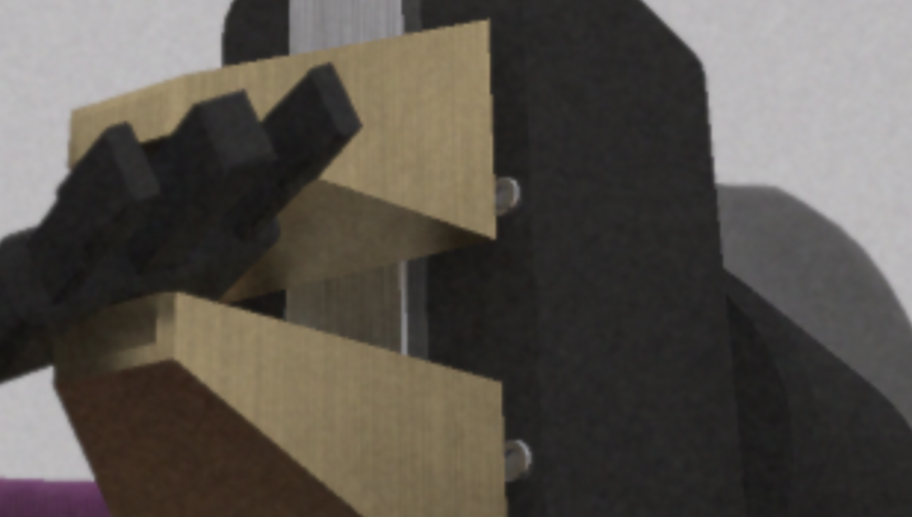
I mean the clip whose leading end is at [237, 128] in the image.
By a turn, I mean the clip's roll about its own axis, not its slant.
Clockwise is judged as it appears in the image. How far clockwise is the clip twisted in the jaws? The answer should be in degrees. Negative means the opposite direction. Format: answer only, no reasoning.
-27
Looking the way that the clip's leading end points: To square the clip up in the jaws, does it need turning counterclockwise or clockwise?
Counterclockwise
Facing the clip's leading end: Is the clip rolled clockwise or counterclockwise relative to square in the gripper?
Counterclockwise
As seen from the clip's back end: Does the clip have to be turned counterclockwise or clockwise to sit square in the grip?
Counterclockwise
